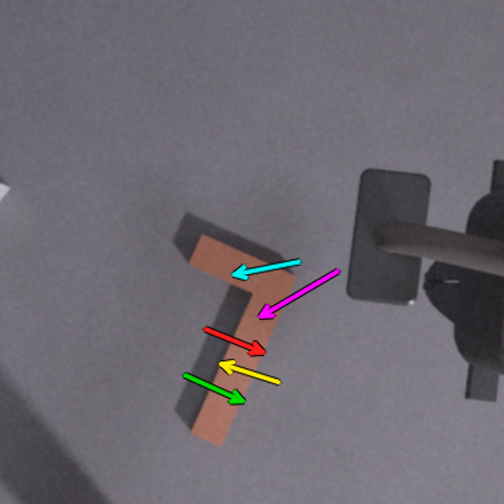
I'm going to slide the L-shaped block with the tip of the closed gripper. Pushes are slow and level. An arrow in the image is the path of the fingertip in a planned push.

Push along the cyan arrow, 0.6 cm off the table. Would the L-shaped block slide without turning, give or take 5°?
No.
